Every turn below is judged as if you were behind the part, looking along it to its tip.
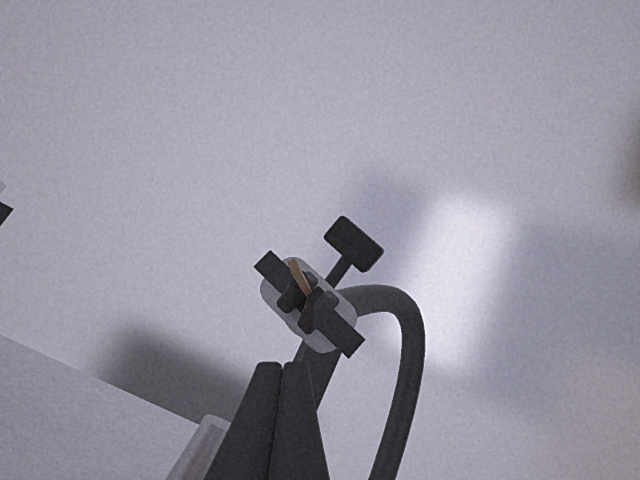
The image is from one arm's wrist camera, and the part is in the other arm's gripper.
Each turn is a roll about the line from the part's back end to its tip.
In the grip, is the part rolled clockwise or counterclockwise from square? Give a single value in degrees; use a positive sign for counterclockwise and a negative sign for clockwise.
25
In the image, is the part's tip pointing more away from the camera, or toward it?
toward
